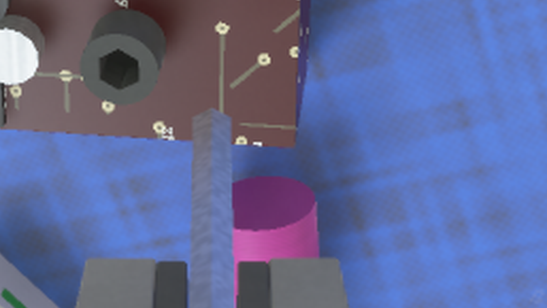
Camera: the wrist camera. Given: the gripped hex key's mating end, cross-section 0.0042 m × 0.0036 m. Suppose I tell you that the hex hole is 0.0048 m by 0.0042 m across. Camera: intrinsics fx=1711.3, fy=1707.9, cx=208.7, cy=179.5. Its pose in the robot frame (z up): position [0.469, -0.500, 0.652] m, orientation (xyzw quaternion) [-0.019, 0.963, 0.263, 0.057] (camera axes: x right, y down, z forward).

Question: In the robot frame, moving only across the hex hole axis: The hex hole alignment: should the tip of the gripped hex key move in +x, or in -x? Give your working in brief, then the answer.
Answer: Move right ≈ -10.5 mm, along [-0.96, 0.27, 0.00]
Move away from the camera ≈ 3.2 mm, along [0.27, 0.96, 0.00]
x: -10.5 × -0.96 + 3.2 × 0.27 = 10.9 mm
Answer: +x
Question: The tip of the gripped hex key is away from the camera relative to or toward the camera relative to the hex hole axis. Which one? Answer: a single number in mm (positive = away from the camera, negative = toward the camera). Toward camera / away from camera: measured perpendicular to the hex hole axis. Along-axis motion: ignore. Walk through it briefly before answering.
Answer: Tip at [211, 125], hex hole at [118, 69]
Gap along the axis ≈ 11.2 mm
Pushed straight in, it lands at [224, 73]
Its miss has a component of 27.8 px toward the camera
Scale that way ≈ 8.58 px/mm
Offset = 27.8 / 8.58 = 3.2 mm
Answer: -3.2
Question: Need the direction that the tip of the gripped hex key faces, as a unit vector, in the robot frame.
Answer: [0.12, 0.01, -0.99]
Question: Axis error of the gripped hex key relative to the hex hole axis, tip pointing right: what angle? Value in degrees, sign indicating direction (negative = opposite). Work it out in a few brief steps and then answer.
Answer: Tip at [211, 125]
30 mm back along its center line: [212, 298]
If it were straight, that would be at [168, 299]
The difference has a component of 41.4 px right
At about 12.21 px/mm, that's 41.4 / 12.21 = 3.4 mm
Its rear end leans asin(3.4 / 30) = 7° that way, so its tip points left
Answer: -7
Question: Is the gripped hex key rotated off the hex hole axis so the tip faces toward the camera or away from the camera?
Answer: away
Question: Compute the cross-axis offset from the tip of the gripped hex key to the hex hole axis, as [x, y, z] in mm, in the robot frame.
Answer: [11.0, 0.3, 0.0]
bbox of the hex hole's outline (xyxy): [98, 50, 139, 89]
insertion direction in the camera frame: [0.12, -0.50, 0.86]
